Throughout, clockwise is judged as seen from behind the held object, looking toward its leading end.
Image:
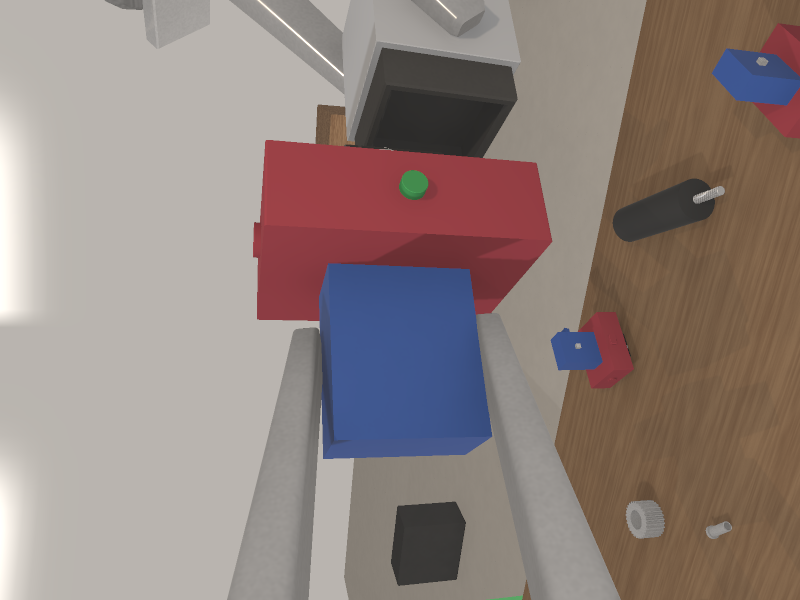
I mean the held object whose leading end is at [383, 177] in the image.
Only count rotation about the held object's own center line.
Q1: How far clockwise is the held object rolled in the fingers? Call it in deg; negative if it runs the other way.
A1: 15
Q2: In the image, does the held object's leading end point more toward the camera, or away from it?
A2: away
